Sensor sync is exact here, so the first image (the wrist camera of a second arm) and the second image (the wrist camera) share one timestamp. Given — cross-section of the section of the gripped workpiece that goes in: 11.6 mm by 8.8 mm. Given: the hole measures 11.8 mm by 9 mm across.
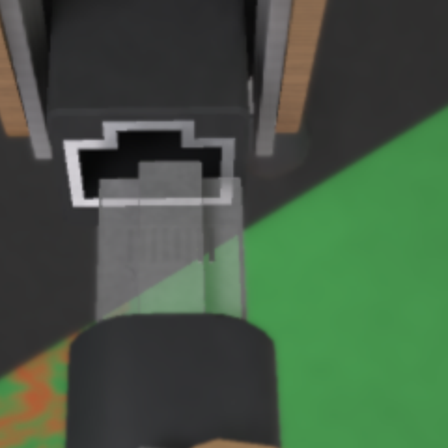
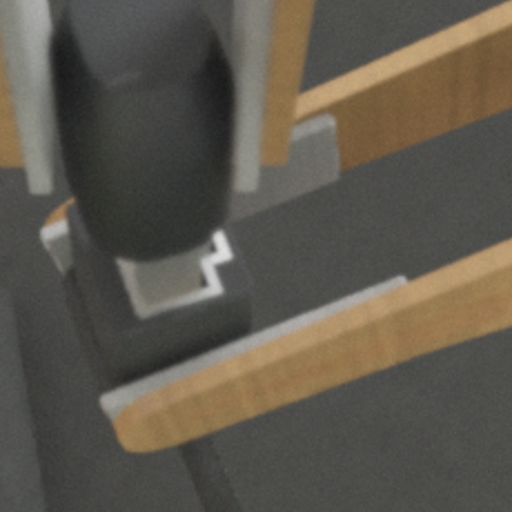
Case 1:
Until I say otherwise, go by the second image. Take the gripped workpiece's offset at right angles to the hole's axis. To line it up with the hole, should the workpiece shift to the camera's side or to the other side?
the other side
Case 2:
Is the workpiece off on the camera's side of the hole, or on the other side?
the camera's side
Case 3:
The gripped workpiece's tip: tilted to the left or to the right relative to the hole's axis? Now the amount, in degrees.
0°
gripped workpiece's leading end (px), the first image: (170, 200)
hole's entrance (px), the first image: (150, 173)
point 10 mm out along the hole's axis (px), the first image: (151, 272)
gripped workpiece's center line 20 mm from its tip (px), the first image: (173, 411)
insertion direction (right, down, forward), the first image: [-0.02, -0.88, 0.48]
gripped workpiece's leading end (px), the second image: (150, 257)
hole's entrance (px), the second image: (158, 247)
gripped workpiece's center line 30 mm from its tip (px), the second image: (142, 90)
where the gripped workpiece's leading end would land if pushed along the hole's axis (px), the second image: (150, 265)
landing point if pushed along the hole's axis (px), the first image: (170, 183)
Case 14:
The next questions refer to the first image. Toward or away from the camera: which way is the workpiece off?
Away from the camera
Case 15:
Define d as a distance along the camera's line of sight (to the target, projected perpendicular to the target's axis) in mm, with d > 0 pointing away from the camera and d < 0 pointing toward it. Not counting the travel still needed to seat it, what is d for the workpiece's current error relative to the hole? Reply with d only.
1.4
